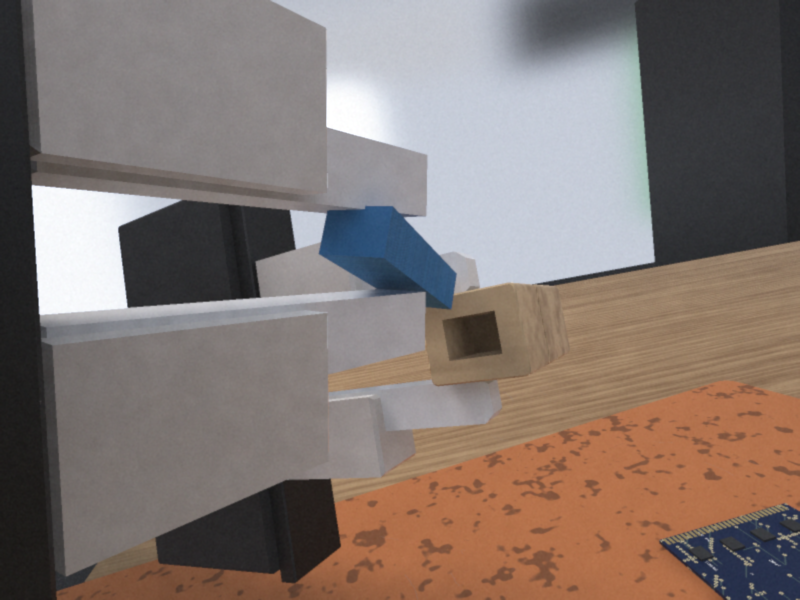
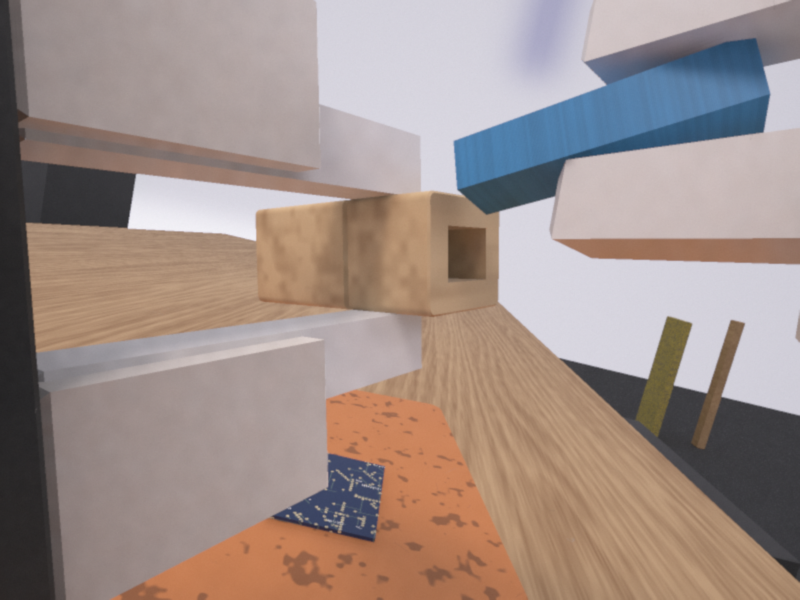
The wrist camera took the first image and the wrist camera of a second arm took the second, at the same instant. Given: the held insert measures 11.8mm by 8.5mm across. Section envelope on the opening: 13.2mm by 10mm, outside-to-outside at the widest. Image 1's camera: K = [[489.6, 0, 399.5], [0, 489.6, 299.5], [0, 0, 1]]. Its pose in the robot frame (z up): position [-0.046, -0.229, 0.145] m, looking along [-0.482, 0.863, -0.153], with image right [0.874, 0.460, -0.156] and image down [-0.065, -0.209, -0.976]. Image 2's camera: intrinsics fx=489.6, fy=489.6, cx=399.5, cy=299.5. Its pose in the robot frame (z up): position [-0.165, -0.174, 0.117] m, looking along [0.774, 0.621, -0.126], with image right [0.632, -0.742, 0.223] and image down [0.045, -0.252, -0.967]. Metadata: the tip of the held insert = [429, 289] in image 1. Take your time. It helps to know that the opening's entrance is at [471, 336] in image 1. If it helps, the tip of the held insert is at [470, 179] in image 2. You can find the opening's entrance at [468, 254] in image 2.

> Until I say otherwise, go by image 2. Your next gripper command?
Swing the held insert's back end 10.8° down in the image and 10.4° toward the camera, pivoting on its tip. Turn it 15.0° counterclockwise, as seen from its back end. Move the held insert 13 mm down in the image and 5 mm away from the camera. Then push it straight in.
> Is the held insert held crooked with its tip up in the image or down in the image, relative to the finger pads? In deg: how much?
Down, 17.5°
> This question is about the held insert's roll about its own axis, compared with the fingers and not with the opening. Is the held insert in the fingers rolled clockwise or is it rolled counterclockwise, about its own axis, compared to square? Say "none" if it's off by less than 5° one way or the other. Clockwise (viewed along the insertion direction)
none
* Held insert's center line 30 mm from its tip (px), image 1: [378, 249]
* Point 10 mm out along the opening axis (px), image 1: [454, 339]
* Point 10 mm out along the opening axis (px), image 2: [518, 253]
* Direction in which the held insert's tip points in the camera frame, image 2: [-0.85, 0.16, 0.51]
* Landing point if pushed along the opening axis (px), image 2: [448, 182]
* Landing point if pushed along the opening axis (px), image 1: [437, 289]
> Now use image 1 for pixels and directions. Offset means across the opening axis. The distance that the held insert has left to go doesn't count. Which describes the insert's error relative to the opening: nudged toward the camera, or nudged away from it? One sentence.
It's nudged away from the camera.
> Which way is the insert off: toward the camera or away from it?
Away from the camera, 8 mm.
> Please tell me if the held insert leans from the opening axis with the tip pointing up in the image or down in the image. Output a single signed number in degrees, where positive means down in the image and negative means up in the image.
12.5
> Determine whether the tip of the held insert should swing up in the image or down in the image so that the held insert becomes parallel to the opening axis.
Up
